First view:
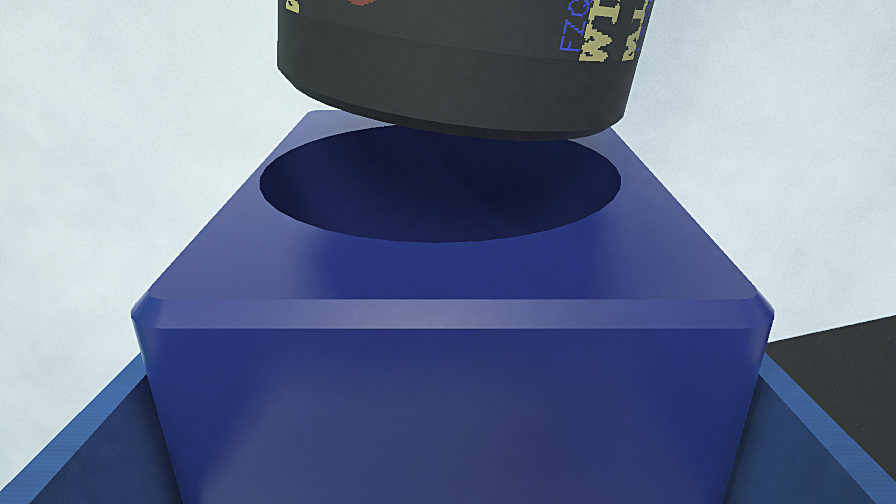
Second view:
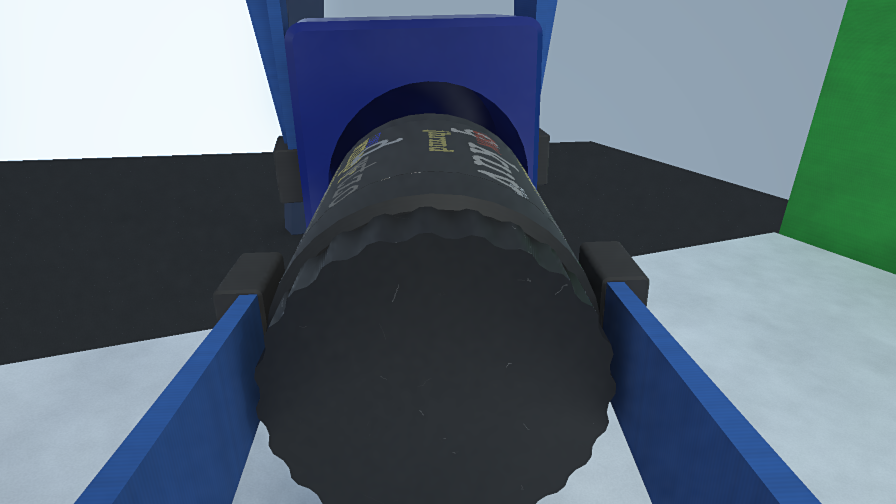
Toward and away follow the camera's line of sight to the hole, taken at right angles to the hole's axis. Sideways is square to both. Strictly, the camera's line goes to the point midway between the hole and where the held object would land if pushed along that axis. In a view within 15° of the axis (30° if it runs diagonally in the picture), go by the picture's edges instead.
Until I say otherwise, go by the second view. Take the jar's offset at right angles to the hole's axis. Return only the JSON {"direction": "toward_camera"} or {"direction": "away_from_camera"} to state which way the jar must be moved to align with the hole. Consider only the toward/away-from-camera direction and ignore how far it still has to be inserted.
{"direction": "toward_camera"}
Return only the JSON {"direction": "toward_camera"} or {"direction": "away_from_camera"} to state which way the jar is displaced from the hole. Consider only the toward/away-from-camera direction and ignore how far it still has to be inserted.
{"direction": "away_from_camera"}
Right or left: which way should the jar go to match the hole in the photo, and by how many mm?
Right, 4.0 mm
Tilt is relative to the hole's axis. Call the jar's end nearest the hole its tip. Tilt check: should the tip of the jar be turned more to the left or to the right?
left
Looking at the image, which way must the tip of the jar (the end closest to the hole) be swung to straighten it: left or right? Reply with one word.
left
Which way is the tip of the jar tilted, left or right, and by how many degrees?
Right, 7 degrees
